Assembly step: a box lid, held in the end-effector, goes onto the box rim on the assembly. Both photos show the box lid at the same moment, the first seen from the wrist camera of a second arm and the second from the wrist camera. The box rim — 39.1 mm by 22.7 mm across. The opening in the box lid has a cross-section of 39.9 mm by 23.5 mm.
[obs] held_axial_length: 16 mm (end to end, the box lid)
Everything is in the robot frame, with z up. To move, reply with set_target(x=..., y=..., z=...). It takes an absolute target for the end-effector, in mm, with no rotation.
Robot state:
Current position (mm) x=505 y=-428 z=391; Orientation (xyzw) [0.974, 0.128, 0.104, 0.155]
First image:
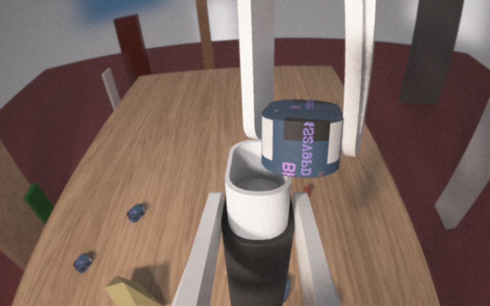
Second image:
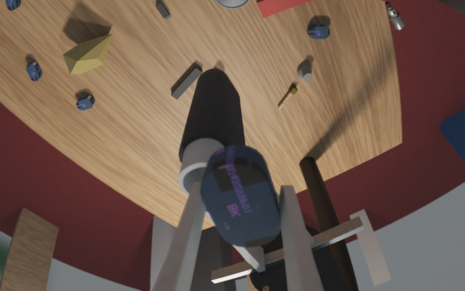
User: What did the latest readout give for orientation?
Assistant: [0.974, 0.128, 0.104, 0.155]
